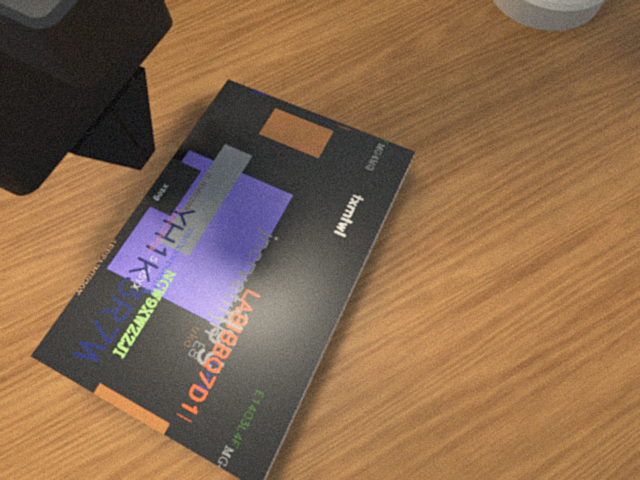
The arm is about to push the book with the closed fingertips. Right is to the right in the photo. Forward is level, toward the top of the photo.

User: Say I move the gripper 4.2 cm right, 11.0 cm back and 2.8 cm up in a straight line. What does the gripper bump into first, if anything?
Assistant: The book
